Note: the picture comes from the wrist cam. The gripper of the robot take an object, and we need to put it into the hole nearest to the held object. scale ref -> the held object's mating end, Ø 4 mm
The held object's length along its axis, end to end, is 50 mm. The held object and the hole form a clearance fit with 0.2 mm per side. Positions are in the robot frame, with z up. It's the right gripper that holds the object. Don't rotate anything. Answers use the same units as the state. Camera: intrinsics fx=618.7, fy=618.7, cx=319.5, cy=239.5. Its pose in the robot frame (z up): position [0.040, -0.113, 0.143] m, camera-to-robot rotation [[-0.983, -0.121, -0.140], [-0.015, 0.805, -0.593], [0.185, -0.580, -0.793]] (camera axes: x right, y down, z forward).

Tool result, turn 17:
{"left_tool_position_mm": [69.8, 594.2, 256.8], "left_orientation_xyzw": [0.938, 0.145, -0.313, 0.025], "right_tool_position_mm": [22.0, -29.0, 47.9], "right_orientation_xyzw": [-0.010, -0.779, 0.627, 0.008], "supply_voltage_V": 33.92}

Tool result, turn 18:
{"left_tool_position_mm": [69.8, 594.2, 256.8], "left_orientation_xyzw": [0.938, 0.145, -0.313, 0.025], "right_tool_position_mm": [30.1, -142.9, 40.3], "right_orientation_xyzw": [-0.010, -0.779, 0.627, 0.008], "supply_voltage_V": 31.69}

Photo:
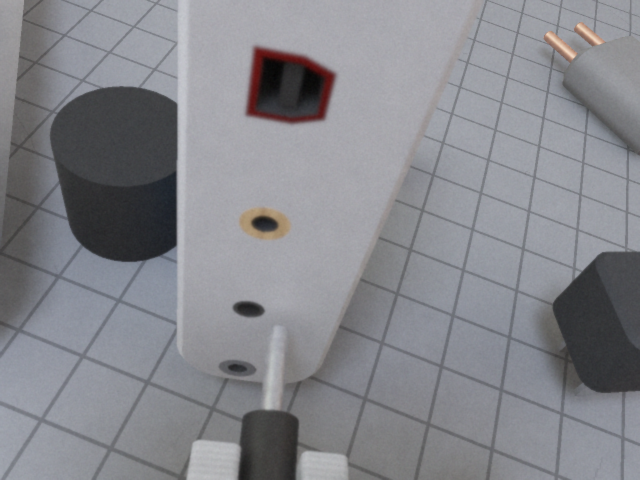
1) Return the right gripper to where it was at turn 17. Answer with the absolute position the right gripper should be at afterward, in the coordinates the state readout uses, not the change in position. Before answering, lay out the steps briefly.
Now at [30.1, -142.9, 40.3]
Move by [-8.1, 113.9, 7.6]
x: 30.1 - 8.1 = 22.0
y: -142.9 + 113.9 = -29.0
z: 40.3 + 7.6 = 47.9
=> [22.0, -29.0, 47.9]
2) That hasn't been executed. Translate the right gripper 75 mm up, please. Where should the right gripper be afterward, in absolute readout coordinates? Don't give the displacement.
[30.1, -142.9, 115.3]
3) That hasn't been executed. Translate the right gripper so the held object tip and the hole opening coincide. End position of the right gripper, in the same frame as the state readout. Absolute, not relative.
[36.2, -144.8, 43.0]
